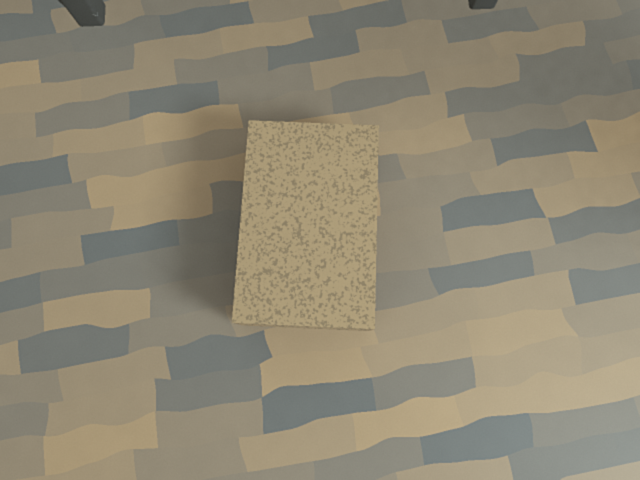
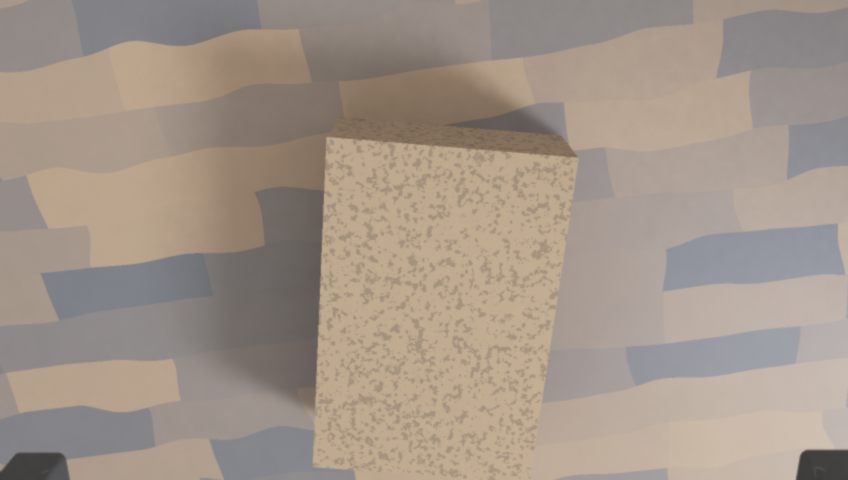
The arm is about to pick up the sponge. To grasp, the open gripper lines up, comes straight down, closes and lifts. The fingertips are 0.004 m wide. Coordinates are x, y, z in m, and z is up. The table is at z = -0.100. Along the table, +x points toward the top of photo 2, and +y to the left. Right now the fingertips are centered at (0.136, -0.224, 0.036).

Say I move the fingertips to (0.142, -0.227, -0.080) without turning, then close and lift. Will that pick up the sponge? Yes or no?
Yes
